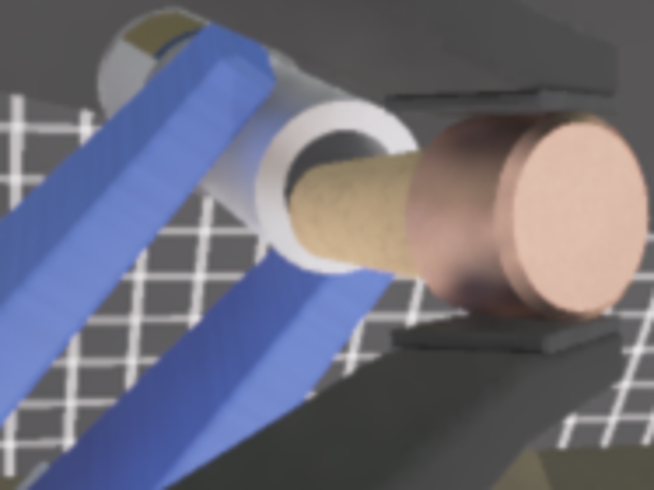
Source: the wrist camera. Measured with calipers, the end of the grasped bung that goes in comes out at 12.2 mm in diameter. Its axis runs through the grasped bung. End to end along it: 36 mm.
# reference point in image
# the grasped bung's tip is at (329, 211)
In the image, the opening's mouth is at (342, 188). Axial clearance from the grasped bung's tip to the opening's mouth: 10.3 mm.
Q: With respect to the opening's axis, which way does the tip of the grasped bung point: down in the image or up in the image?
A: down

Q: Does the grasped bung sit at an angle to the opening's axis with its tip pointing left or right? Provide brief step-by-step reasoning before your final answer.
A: Tip at (329, 211)
30 mm back along its center line: (533, 216)
If it were straight, that would be at (455, 298)
The difference has a component of 88.1 px right
At about 11.17 px/mm, that's 88.1 / 11.17 = 7.9 mm
Its tail end leans asin(7.9 / 30) = 15° that way, so its tip points left
Final answer: left

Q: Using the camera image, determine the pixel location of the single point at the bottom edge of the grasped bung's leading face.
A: (336, 257)

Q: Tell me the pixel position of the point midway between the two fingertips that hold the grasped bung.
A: (547, 213)

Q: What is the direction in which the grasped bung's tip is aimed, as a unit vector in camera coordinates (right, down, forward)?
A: [-0.70, 0.01, 0.71]

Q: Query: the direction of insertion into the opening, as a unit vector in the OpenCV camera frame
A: [-0.50, -0.21, 0.84]

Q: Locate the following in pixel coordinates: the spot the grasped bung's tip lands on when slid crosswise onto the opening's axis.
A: (377, 210)

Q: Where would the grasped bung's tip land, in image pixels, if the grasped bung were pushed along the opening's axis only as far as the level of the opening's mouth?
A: (296, 189)
